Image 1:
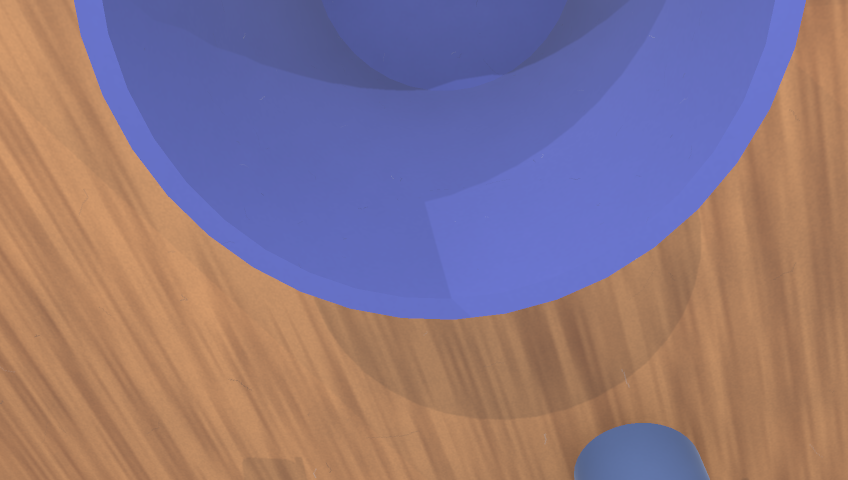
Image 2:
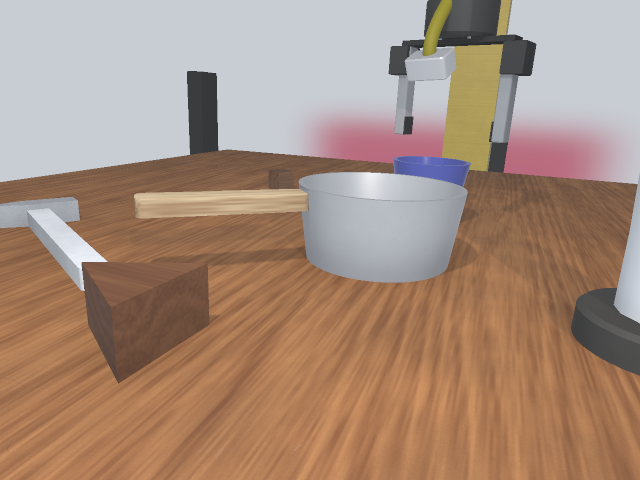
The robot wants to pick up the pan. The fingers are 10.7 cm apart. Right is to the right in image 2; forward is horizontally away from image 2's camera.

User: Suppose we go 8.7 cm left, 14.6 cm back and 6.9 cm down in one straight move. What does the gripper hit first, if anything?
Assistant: The pan
